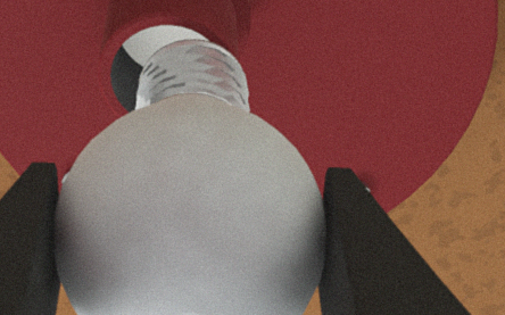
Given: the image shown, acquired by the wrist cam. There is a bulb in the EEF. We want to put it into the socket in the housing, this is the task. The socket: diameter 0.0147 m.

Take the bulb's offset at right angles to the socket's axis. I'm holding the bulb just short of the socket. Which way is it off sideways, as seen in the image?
Right.
